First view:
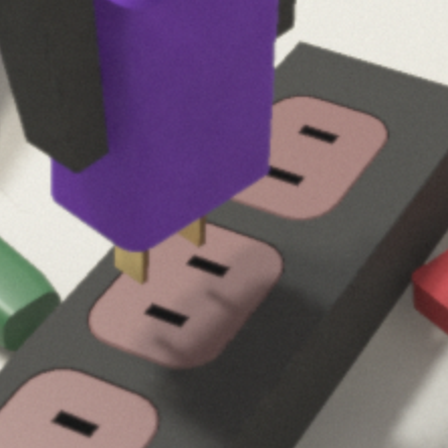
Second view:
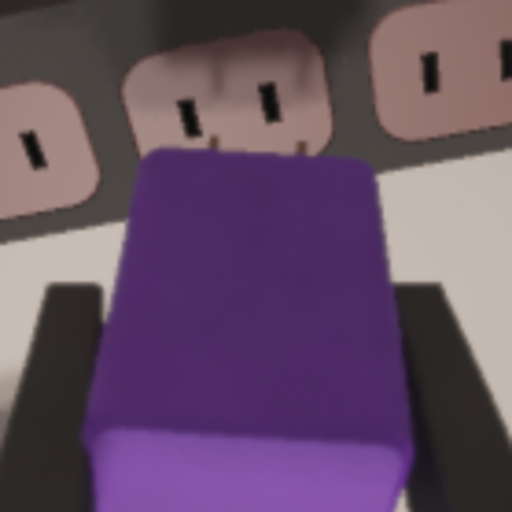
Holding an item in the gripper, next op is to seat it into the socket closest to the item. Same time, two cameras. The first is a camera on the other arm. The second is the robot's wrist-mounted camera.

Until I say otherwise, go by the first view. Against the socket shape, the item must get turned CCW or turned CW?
CCW
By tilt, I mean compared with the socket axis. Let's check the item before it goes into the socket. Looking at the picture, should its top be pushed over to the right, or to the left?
Left
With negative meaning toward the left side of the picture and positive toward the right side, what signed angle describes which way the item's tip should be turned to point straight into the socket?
+7°
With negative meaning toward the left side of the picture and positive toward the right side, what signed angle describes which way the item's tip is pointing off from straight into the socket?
-7°
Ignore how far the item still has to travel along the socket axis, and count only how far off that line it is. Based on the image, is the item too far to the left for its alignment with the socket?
Yes
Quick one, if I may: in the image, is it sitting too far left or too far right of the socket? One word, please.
left
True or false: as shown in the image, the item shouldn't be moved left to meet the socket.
True
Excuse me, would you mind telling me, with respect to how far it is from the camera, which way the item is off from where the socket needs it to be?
Too near the camera
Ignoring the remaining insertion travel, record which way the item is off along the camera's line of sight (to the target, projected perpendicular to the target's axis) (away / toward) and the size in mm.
Toward, 1.1 mm
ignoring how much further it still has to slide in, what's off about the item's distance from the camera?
it's too close
